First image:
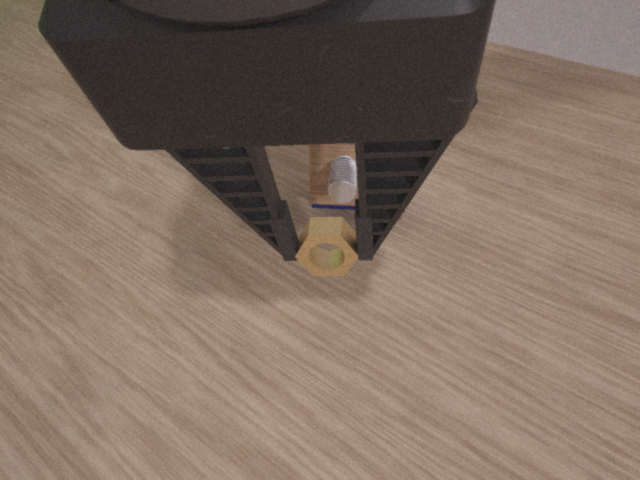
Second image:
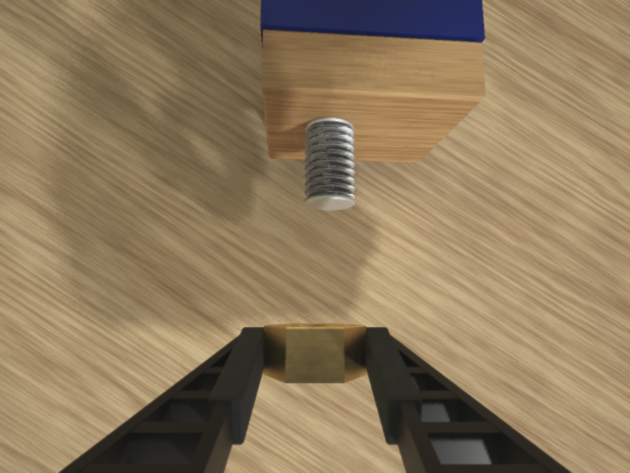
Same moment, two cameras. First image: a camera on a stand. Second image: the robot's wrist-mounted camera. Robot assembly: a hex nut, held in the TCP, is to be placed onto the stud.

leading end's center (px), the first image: (328, 237)
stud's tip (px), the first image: (341, 192)
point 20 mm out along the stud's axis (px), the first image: (339, 216)
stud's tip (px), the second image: (330, 204)
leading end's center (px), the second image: (314, 325)
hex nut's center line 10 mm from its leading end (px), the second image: (314, 361)
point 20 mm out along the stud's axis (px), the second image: (330, 270)
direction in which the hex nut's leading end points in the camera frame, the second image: [0.00, -0.98, 0.19]
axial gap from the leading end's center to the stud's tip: 35.9 mm
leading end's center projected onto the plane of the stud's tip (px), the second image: (315, 204)
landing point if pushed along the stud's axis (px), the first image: (333, 192)

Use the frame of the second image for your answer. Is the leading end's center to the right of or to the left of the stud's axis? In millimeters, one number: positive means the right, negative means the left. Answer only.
-4.6

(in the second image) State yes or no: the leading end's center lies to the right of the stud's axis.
no

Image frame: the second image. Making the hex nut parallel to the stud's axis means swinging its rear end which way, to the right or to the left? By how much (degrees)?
0.1 degrees left
